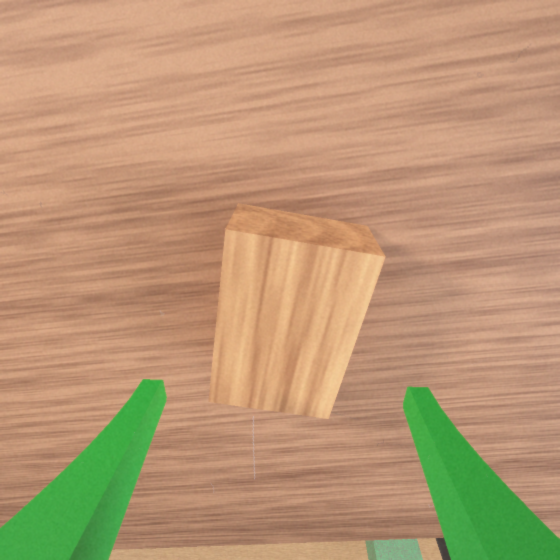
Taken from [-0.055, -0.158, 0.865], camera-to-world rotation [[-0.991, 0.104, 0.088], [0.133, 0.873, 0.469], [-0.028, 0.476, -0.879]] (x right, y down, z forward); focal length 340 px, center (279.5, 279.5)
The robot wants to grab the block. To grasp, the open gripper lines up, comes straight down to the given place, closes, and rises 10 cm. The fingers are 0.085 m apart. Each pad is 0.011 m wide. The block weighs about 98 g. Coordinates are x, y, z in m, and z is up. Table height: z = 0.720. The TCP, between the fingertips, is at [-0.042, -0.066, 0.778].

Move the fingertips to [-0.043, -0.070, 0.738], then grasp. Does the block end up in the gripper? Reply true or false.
true

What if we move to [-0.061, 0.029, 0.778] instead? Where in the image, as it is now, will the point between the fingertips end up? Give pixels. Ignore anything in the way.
[349, 531]

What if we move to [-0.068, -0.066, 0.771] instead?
[353, 372]

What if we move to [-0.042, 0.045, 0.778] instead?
[311, 549]

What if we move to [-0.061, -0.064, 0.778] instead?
[336, 392]

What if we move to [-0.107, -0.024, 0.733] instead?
[421, 374]

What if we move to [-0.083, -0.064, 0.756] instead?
[386, 347]
